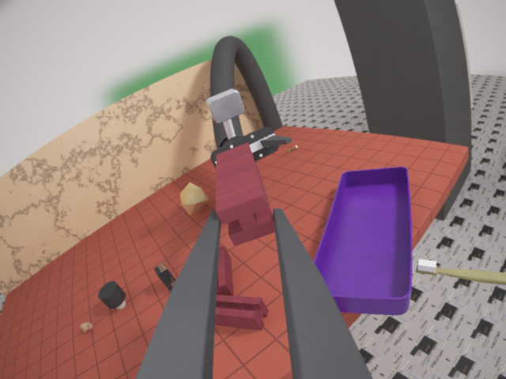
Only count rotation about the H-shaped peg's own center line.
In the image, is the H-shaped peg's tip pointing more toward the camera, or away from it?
Away

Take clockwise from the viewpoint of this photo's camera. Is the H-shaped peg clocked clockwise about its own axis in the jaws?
No

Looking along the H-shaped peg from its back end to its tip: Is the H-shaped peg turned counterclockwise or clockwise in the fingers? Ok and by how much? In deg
19° counterclockwise
